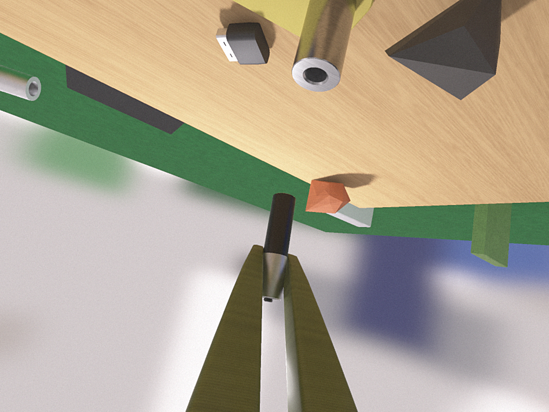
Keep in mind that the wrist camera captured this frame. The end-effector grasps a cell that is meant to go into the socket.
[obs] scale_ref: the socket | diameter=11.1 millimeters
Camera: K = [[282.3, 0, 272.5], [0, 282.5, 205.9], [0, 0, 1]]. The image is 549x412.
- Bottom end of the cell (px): (284, 197)
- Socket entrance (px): (315, 76)
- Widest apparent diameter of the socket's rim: 22 px
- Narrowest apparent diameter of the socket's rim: 15 px
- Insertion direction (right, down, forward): [0.23, -0.95, 0.20]
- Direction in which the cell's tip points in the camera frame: [0.16, -0.93, 0.33]
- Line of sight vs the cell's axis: 68 deg
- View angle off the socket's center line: 53 deg
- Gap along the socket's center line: 63.7 mm
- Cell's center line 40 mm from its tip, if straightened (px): (263, 286)
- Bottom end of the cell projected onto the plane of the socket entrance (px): (313, 75)
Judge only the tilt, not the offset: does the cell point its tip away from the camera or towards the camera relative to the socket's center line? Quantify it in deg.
Away, 8 deg
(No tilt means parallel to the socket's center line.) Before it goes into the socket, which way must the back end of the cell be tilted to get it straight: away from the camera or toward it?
The back end must be tilted 8° away from the camera.
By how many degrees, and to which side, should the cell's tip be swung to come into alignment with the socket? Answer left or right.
4 degrees, right
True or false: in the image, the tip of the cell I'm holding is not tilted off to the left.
False
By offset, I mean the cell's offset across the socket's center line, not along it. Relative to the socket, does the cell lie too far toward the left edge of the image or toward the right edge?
It lies too far toward the left edge.
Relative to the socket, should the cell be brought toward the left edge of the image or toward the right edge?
It should be brought toward the right edge.
